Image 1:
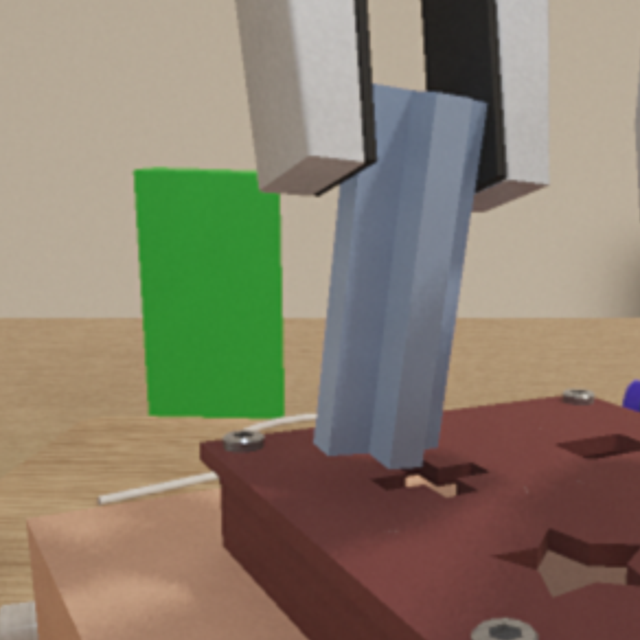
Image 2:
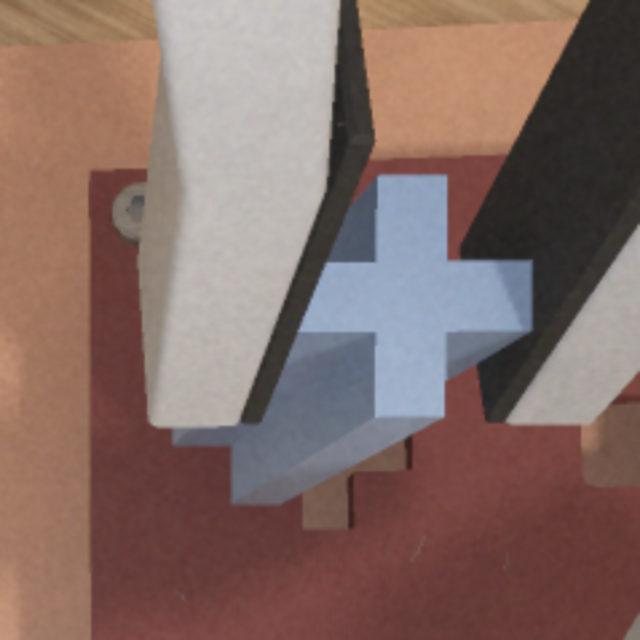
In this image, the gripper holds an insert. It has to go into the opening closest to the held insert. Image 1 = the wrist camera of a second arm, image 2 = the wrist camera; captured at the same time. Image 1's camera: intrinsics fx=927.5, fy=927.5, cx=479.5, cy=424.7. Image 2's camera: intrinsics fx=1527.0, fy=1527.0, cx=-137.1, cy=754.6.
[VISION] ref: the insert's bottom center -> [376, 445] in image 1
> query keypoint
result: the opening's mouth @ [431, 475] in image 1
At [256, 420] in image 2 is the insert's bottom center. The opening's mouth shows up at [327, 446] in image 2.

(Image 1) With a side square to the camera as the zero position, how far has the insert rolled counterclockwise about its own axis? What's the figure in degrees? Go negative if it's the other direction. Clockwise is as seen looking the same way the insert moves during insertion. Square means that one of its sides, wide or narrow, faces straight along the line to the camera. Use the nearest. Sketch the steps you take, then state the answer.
Across its bottom, its midline runs from [320, 449] to [429, 442]
Square to the camera, that would run from [316, 438] to [437, 452]
So it's rolled about 29° counterclockwise
Answer: 29
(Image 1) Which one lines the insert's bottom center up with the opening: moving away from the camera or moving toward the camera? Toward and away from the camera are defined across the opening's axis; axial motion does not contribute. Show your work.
Image 1: bottom at [376, 445], opening at [431, 475]
Image 2: bottom at [256, 420], opening at [327, 446]
Let g be the gap along the axis, d the offset away from image 1's camera, and s the offset to the right in image 1
s ≈ -8.0 mm
In image 1 it looks 4.2 mm out along the axis: 0.95 g + 0.33 d + 0.01 s = 4.2
In image 2 it looks -2.0 mm out along the axis: 0.31 g + 0.94 d + 0.15 s = -2.0
Solving: g = 5.4 mm, d = -2.6 mm
Answer: Away
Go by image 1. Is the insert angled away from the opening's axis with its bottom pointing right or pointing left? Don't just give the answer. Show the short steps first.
Bottom at [376, 445]
30 mm back along its center line: [402, 236]
If it were straight, that would be at [378, 233]
The difference has a component of 24.4 px right
At about 7.46 px/mm, that's 24.4 / 7.46 = 3.3 mm
Its rear end leans asin(3.3 / 30) = 6° that way, so its bottom points left
Answer: Left
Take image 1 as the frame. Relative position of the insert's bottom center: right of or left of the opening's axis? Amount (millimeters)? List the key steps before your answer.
Bottom at [376, 445], opening at [431, 475]
Gap along the axis ≈ 5.4 mm
Pushed straight in, it lands at [376, 481]
Its miss has a component of 54.6 px left
Scale that way ≈ 6.81 px/mm
Offset = 54.6 / 6.81 = 8.0 mm
Answer: Left, 8.0 mm
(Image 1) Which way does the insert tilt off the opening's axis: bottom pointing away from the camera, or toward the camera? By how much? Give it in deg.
Away, 2°
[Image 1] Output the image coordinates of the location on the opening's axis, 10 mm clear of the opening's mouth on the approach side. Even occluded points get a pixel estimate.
[432, 410]
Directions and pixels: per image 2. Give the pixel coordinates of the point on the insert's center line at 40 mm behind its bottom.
[374, 325]
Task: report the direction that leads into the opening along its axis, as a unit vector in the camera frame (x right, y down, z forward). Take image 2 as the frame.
[0.10, 0.06, 0.99]
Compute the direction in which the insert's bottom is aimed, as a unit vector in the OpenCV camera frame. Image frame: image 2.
[0.02, -0.03, 1.00]
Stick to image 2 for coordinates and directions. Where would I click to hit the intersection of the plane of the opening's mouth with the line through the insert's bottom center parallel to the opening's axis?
[248, 434]
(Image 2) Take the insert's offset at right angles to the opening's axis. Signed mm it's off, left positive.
8.3 mm
